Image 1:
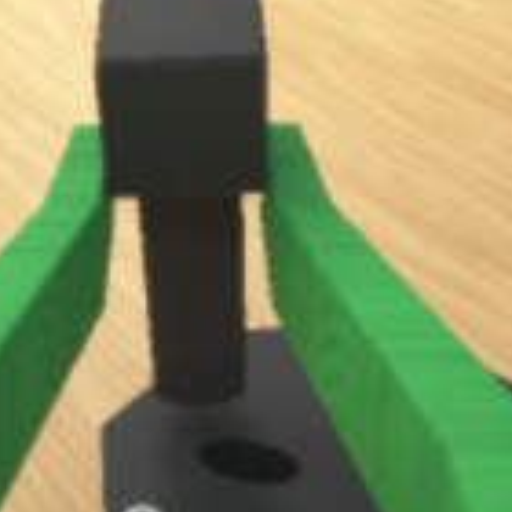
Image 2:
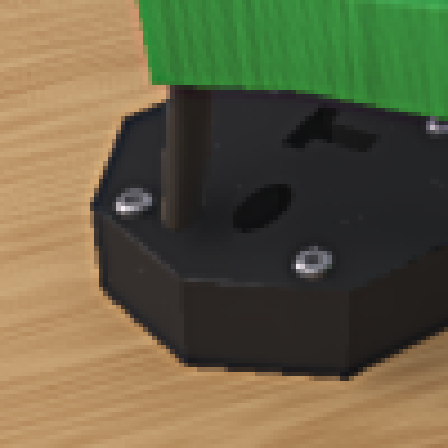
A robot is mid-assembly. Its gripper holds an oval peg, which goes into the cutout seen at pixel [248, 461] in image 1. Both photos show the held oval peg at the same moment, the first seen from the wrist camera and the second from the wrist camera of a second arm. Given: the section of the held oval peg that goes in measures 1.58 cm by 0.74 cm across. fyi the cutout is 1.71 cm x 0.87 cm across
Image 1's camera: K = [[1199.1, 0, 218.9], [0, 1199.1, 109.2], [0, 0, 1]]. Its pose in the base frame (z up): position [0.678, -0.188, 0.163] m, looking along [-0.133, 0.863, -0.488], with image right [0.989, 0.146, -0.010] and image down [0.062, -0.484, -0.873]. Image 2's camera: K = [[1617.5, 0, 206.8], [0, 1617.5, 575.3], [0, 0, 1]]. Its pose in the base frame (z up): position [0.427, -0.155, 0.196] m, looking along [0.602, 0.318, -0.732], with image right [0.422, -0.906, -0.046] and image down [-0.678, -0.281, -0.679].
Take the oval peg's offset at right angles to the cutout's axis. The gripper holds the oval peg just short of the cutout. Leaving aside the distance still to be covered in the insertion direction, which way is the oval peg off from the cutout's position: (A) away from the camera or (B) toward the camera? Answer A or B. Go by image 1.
A

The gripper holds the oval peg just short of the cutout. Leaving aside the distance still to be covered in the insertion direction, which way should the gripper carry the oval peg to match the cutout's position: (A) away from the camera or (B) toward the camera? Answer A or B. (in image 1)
B

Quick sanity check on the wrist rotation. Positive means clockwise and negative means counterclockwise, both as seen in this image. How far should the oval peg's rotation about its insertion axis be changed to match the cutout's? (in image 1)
17.5°

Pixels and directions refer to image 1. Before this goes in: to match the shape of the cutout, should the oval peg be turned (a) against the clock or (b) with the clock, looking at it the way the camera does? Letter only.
b

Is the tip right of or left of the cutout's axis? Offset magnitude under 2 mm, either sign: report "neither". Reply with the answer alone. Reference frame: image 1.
Left

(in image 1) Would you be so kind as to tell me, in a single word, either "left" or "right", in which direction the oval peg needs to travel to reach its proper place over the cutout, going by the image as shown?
right

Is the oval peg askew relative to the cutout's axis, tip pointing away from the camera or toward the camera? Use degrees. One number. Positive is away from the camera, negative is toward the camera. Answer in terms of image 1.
6.6

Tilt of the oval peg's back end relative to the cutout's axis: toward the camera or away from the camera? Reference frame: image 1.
Toward

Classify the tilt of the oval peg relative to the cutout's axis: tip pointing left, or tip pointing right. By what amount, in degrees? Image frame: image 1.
1.0 deg right

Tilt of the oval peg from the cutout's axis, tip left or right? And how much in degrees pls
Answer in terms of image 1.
1.0 deg right
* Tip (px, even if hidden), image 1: (200, 391)
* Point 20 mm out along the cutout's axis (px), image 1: (248, 365)
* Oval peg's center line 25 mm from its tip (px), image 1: (194, 283)
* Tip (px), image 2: (184, 208)
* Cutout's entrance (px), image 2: (262, 207)
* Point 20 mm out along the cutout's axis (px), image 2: (260, 112)
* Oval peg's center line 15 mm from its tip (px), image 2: (188, 139)
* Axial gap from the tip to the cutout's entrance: 3.1 mm
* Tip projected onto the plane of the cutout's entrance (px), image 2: (185, 222)
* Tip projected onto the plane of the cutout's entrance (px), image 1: (201, 405)
